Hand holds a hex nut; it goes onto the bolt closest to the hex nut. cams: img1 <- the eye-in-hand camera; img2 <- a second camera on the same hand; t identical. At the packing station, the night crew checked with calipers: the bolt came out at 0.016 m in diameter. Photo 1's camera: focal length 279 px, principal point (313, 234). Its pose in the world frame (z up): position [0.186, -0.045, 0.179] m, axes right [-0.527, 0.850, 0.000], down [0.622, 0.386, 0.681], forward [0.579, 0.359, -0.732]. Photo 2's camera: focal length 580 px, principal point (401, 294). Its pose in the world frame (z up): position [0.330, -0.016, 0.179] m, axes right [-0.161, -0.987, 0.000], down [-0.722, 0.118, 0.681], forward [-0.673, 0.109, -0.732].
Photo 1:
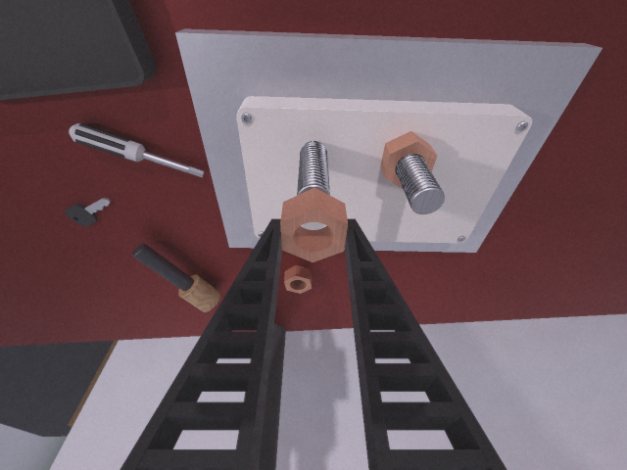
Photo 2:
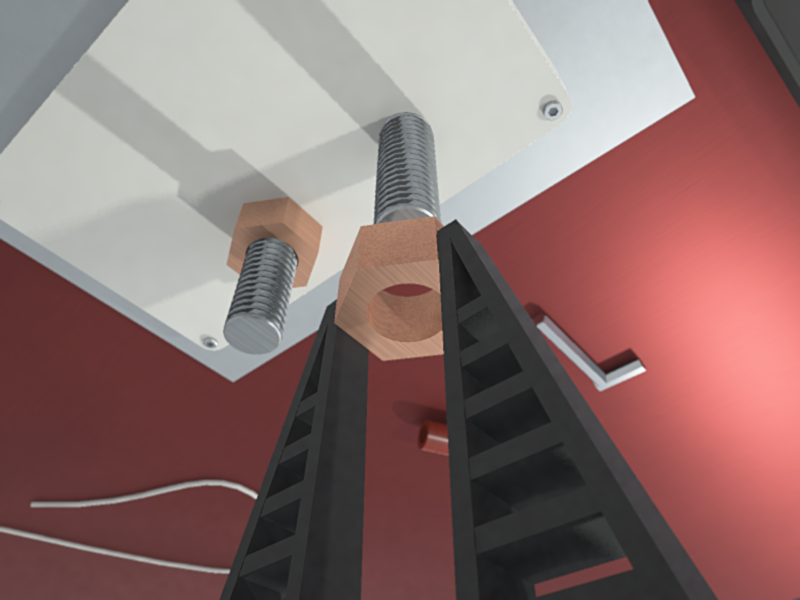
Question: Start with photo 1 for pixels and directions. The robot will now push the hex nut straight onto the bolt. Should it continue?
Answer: Yes. It's lined up and straight, so push it straight on.
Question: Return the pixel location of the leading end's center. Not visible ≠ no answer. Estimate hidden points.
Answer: (313, 216)
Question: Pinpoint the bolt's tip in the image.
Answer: (313, 199)
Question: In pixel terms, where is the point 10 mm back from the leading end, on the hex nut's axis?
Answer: (313, 231)
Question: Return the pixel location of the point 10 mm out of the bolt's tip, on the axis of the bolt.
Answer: (313, 213)
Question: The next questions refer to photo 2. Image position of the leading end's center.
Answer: (407, 268)
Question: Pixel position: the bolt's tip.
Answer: (407, 235)
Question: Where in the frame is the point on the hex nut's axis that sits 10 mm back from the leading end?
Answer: (407, 301)
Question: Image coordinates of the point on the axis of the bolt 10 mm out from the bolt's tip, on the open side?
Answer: (407, 263)
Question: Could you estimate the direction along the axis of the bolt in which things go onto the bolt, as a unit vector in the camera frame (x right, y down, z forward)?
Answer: [0.00, -0.68, 0.73]
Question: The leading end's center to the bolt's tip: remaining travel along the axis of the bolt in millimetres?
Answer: 11.9 mm
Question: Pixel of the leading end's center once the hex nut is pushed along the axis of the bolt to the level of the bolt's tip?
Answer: (407, 234)
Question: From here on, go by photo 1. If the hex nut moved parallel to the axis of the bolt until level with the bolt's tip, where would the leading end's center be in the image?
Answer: (313, 199)
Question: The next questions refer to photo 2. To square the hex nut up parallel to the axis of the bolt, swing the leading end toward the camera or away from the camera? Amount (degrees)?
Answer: 0.0°
